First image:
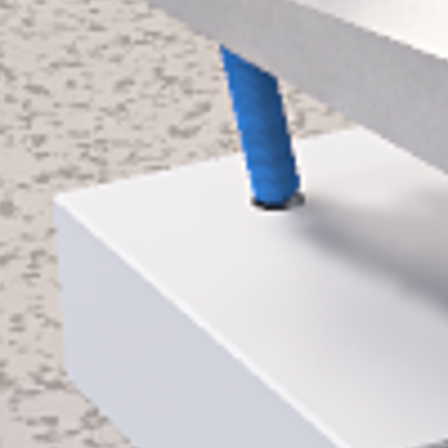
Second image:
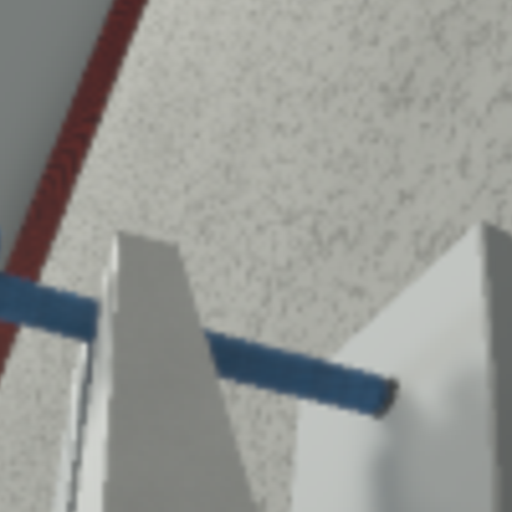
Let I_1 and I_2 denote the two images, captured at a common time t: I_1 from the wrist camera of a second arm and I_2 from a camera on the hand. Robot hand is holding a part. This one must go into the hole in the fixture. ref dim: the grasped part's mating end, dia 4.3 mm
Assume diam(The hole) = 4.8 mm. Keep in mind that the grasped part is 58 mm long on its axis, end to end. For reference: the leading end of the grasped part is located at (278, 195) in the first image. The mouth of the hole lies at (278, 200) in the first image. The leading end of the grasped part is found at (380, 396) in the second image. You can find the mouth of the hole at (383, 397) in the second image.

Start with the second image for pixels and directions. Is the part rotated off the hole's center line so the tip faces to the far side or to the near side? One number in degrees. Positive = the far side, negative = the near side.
-6
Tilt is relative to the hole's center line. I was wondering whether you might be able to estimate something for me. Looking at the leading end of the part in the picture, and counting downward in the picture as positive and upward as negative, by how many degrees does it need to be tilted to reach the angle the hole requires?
+10°
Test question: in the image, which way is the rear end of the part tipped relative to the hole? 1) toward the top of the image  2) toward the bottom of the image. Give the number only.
2
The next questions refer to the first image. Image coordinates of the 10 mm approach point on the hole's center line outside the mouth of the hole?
(273, 94)
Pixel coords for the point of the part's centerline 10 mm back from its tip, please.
(256, 97)
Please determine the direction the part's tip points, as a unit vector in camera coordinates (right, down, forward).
[0.17, 0.87, 0.47]
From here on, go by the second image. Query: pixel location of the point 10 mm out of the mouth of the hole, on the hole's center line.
(300, 360)
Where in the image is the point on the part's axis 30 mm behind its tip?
(90, 320)
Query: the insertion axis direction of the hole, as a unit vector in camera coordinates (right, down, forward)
[0.87, 0.45, 0.20]
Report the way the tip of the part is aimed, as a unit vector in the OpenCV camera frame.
[0.95, 0.29, 0.12]
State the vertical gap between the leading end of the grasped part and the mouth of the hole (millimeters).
0.4 mm
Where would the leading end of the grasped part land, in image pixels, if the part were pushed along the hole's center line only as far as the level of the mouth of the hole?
(383, 397)
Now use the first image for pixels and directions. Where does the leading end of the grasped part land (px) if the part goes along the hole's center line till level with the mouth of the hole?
(278, 200)
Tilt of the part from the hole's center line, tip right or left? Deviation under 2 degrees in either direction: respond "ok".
Right
